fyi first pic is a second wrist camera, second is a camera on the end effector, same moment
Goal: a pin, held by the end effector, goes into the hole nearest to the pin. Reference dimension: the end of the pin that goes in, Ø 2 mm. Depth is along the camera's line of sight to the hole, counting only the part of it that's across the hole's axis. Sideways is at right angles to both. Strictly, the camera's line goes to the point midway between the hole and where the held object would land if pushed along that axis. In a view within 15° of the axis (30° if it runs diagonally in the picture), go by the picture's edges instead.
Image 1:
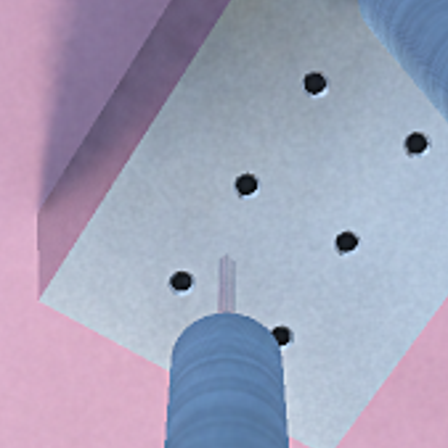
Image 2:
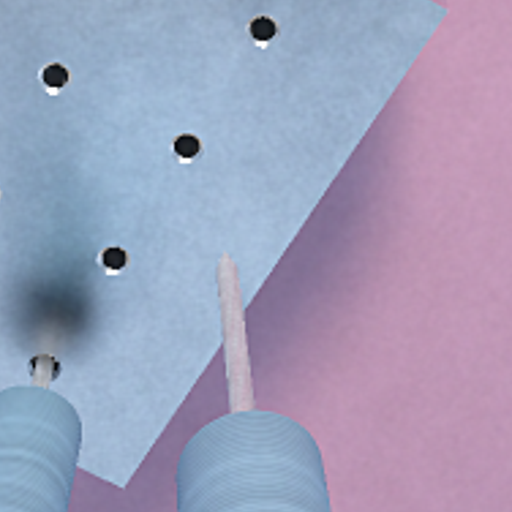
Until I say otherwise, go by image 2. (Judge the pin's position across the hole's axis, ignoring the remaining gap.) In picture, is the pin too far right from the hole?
Yes

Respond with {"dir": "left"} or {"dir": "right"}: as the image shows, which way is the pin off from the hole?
{"dir": "right"}

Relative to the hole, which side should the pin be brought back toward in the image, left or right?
Left

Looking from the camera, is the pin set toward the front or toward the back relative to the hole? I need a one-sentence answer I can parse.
It is set toward the front.

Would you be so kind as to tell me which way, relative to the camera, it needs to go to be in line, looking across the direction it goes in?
Away from the camera

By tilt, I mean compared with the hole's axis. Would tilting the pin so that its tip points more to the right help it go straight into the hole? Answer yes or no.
yes

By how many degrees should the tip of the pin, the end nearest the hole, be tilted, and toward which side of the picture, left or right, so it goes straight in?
6° to the right

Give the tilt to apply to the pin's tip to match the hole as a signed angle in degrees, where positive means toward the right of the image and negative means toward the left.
+6°
